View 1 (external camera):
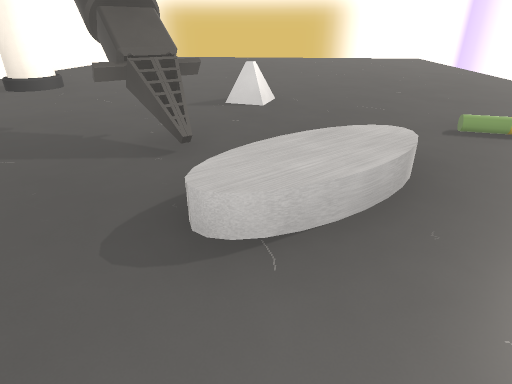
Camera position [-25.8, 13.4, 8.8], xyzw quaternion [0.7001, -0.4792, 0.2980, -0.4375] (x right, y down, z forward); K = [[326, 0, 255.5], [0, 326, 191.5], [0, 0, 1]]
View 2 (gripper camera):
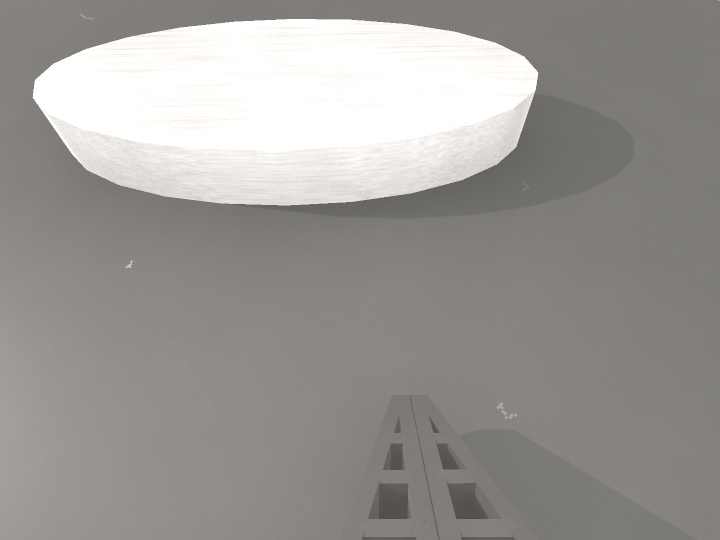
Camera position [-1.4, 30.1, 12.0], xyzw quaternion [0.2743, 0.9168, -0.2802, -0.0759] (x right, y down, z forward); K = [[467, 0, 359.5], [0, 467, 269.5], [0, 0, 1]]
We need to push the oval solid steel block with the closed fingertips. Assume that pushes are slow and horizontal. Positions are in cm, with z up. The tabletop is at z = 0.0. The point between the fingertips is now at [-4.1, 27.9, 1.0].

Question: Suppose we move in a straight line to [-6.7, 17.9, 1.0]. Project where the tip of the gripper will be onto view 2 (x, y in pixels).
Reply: [300, 133]

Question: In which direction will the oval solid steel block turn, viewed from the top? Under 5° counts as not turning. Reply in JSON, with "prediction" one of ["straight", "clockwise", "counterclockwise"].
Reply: {"prediction": "straight"}
